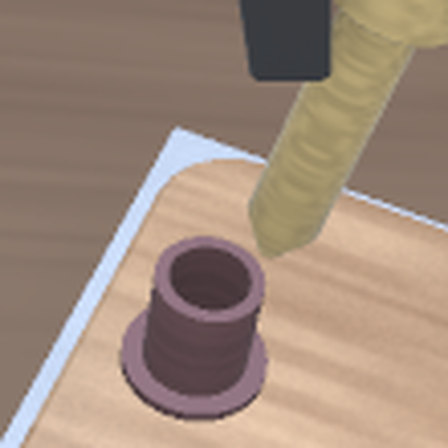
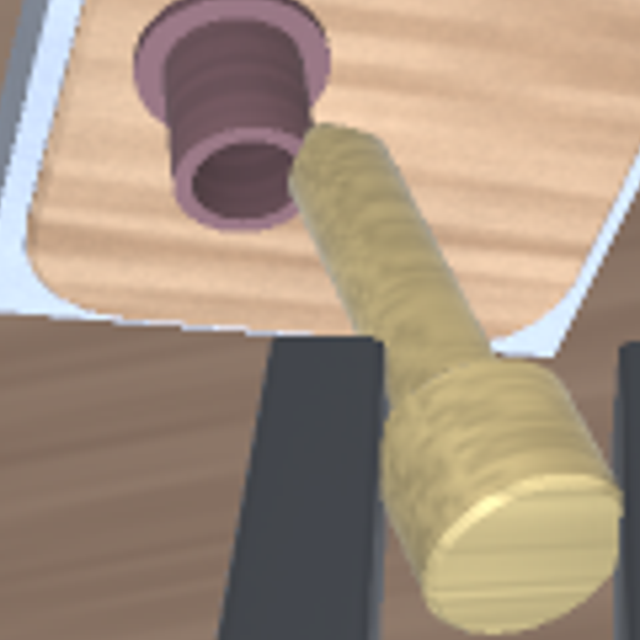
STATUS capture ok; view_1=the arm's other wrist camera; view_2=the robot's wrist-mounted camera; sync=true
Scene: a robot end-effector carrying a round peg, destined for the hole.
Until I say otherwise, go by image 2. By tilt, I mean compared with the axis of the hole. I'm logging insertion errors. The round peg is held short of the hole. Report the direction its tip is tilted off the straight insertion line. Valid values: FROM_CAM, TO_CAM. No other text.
FROM_CAM
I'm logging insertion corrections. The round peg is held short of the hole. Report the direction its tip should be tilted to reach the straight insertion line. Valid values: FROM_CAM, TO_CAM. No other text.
TO_CAM
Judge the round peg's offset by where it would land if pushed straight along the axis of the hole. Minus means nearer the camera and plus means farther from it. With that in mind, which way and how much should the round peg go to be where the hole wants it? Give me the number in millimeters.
+4 mm
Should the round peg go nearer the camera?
No
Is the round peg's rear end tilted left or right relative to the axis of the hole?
right
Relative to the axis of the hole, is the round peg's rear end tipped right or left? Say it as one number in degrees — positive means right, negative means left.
11
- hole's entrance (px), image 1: (210, 278)
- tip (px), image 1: (268, 249)
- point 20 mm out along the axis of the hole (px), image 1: (242, 121)
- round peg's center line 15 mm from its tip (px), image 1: (326, 131)
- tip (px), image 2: (320, 134)
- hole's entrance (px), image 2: (247, 181)
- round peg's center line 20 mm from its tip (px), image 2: (416, 326)
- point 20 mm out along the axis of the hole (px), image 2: (277, 405)
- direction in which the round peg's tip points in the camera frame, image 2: [-0.35, -0.59, 0.73]
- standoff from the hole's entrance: 0 mm
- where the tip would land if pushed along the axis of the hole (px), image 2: (320, 130)
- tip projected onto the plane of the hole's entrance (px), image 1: (267, 252)
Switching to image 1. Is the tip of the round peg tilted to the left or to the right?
The tip is tilted to the left.
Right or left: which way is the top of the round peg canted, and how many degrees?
Right, 10 degrees
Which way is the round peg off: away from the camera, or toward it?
away
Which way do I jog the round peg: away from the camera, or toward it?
toward
